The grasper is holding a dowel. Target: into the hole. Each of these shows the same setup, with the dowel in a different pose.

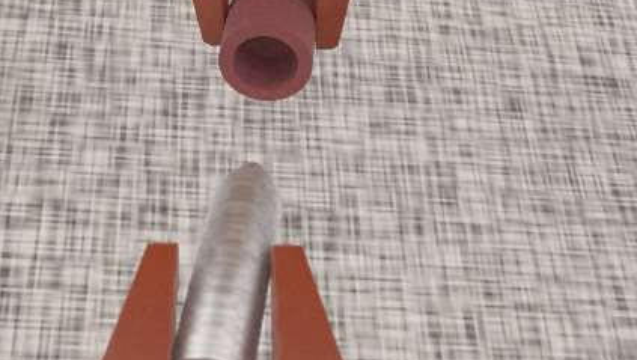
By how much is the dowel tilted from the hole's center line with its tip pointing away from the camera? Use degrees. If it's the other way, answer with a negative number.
1
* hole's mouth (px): [265, 63]

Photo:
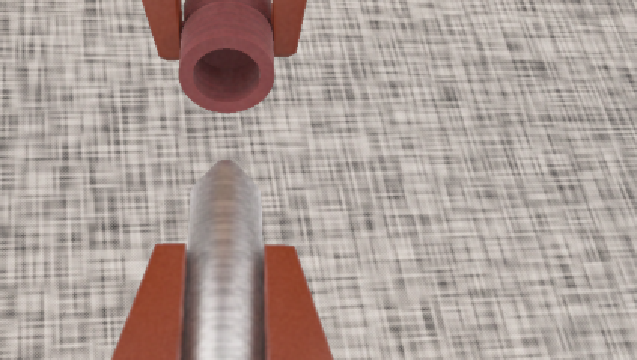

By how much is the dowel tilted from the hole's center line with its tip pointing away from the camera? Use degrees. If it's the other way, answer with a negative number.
0
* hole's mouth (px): [226, 76]

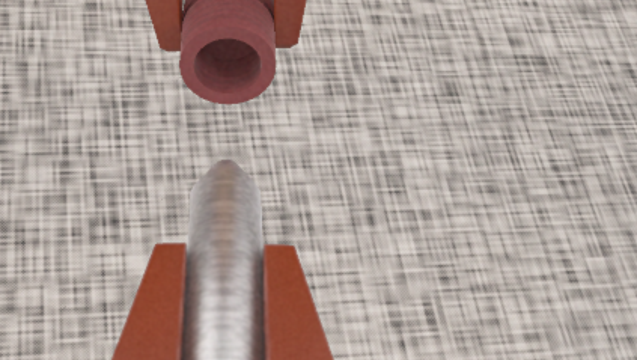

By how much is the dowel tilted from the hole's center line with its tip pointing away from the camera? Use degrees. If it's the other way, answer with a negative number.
0
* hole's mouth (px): [227, 66]

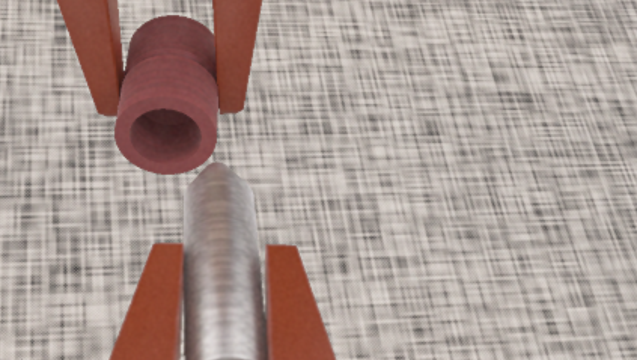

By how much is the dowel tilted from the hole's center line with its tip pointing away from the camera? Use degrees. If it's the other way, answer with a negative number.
2
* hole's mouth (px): [165, 136]

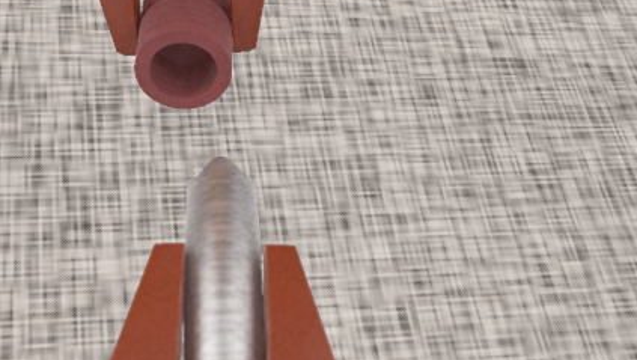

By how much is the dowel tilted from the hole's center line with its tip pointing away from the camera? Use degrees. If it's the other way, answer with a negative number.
-2
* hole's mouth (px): [183, 71]

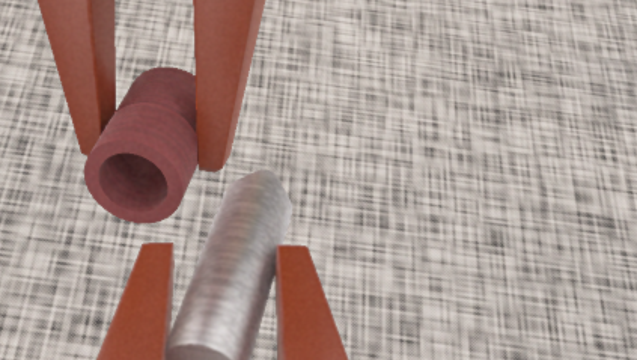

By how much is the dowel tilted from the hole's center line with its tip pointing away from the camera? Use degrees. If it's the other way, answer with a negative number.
0
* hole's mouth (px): [132, 183]

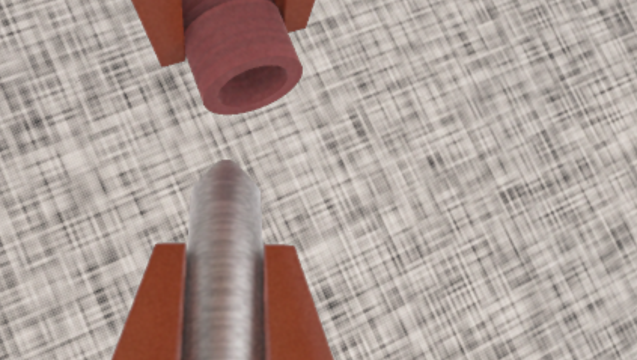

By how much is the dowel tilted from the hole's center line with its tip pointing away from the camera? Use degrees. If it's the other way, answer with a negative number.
27
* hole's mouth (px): [253, 86]

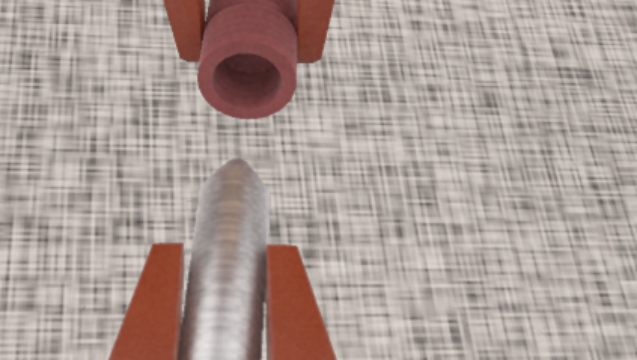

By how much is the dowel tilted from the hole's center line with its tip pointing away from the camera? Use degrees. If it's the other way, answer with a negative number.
0
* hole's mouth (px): [246, 81]
